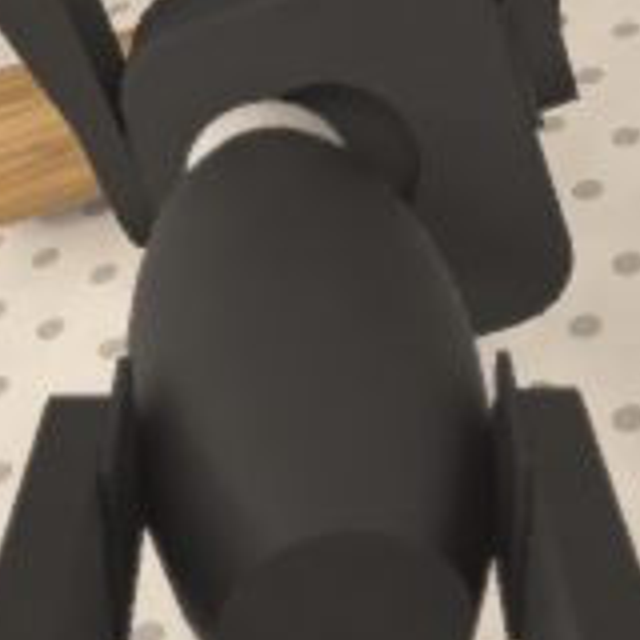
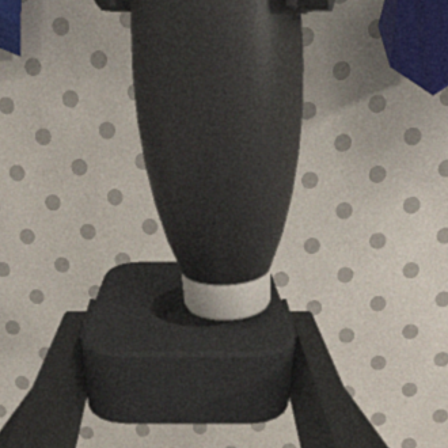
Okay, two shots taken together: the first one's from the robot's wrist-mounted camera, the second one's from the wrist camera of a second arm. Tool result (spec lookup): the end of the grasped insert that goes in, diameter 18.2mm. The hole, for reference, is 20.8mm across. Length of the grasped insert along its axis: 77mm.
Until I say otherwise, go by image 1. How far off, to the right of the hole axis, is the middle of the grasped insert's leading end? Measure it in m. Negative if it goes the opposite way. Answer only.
-0.0067

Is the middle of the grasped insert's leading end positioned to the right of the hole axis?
No

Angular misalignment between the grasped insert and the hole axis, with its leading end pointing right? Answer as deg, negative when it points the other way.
-4.0

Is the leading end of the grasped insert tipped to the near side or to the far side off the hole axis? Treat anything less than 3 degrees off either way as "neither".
neither

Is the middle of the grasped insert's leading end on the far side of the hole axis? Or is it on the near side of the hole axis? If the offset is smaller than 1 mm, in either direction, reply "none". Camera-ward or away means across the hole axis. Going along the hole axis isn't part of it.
none

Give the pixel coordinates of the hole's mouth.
[328, 172]

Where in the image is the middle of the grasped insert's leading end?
[268, 177]

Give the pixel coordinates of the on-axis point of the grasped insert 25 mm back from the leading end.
[286, 282]

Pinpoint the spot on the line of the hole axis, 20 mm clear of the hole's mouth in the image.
[335, 256]

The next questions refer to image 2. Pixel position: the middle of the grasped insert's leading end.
[227, 301]

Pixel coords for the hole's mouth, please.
[198, 304]

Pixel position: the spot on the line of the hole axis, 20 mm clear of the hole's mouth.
[198, 215]

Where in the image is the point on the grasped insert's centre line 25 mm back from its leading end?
[222, 184]

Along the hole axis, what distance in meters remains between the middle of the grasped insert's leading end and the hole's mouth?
0.0019 m

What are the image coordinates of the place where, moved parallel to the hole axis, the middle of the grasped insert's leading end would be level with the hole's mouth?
[227, 309]

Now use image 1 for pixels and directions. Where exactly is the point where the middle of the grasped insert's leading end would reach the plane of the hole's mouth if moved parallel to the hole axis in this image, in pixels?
[268, 169]
